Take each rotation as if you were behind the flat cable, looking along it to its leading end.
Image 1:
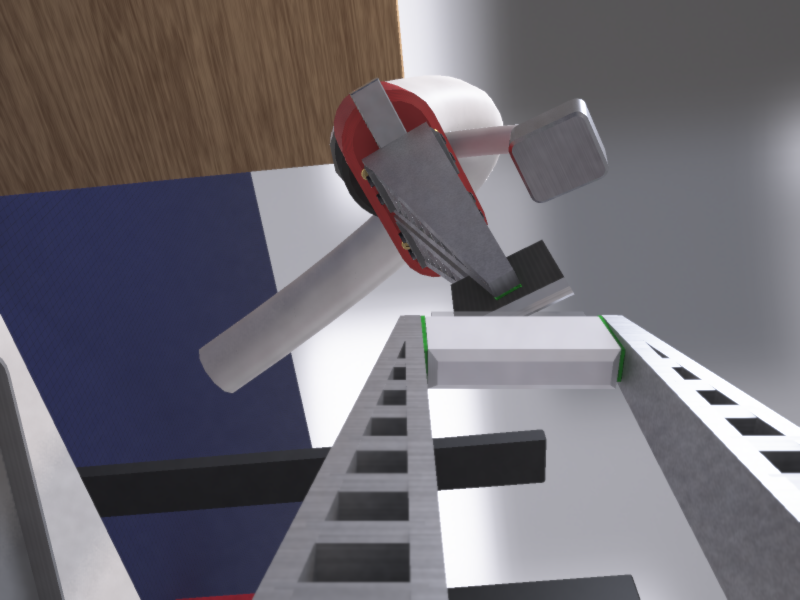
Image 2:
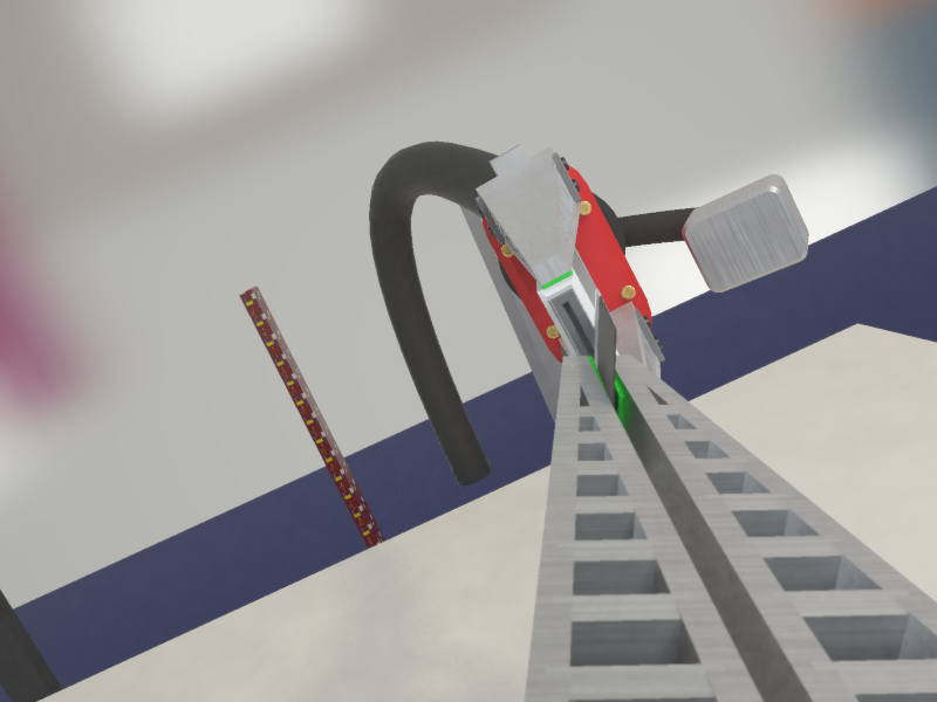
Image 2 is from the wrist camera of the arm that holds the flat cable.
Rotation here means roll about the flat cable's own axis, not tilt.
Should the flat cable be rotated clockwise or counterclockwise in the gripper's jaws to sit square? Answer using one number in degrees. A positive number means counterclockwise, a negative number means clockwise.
0.4
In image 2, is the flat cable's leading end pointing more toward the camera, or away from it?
away
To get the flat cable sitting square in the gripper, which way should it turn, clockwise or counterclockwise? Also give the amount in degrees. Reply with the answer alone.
0.4 degrees counterclockwise
